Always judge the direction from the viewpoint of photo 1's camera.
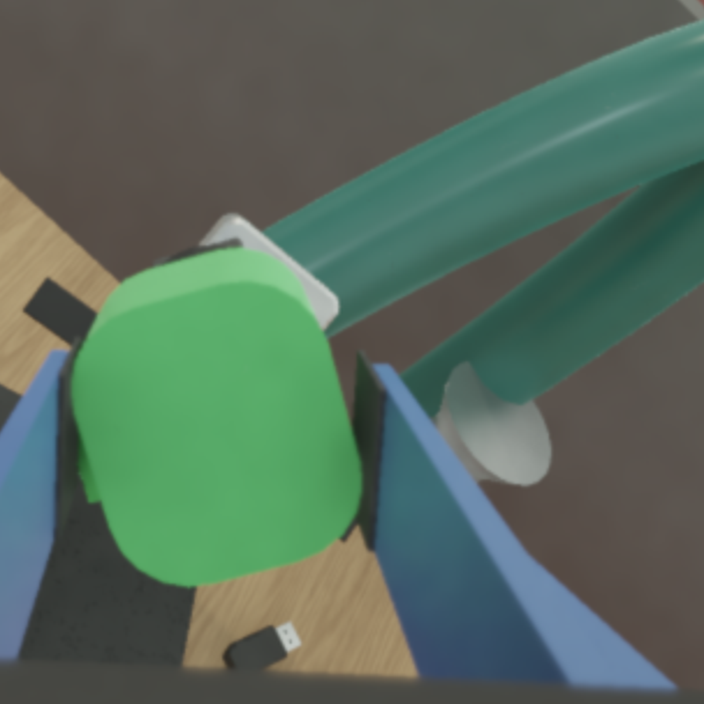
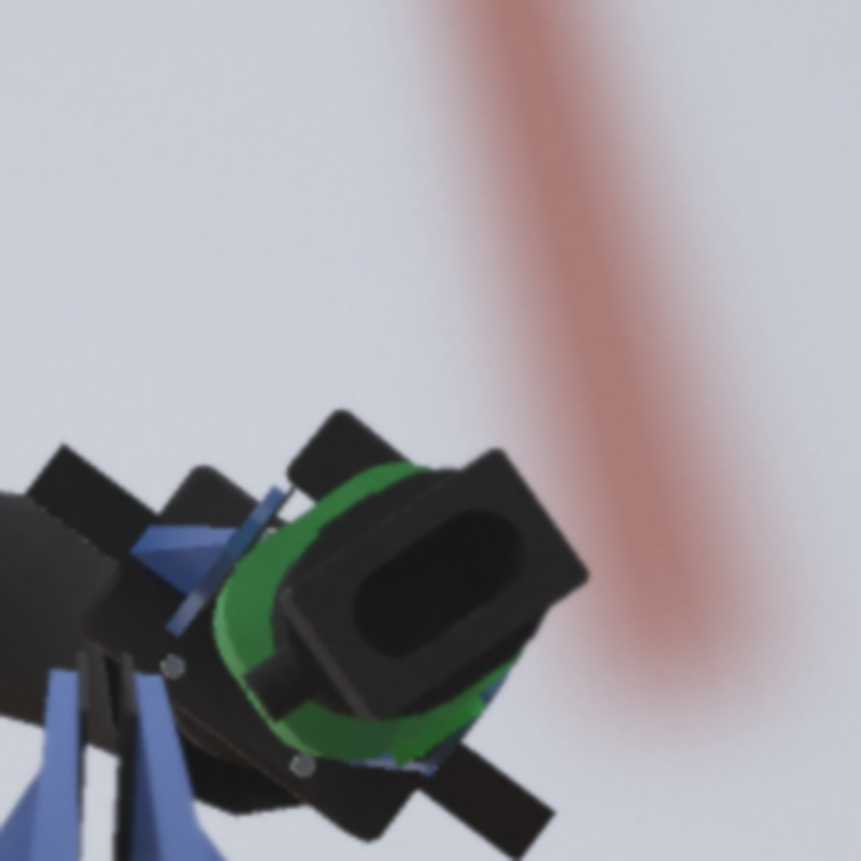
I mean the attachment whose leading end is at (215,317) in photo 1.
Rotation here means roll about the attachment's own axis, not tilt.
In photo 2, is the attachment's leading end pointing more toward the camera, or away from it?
toward
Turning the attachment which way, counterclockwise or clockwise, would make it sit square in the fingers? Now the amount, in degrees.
clockwise, 18 degrees
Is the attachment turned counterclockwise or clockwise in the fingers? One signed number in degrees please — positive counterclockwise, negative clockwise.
18
